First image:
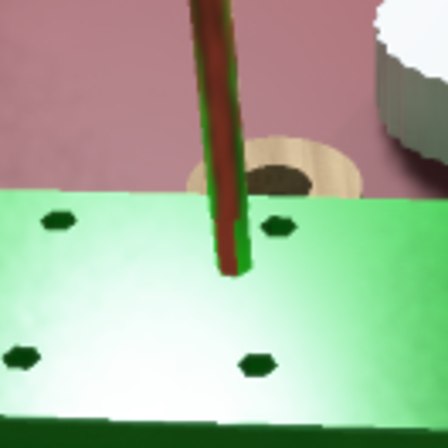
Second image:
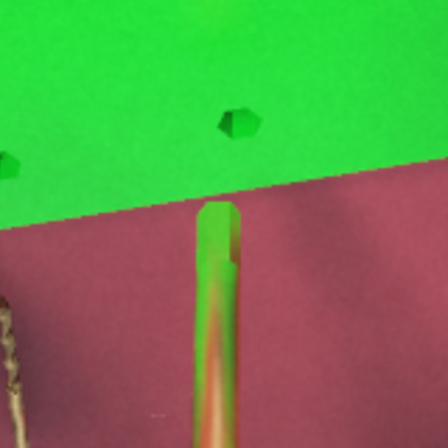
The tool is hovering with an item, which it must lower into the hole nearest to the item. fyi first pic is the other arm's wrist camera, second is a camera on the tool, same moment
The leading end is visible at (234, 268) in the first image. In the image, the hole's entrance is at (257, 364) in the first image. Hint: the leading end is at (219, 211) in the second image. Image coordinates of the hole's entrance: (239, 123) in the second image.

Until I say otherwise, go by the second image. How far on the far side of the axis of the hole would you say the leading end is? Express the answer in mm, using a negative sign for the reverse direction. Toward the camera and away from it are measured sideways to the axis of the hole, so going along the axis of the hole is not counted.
-0.6
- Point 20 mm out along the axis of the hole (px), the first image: (250, 253)
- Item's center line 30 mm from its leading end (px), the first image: (217, 84)
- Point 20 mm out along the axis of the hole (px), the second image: (241, 235)
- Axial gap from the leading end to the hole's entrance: 16.5 mm
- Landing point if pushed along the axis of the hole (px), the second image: (219, 120)
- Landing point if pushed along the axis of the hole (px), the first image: (240, 359)
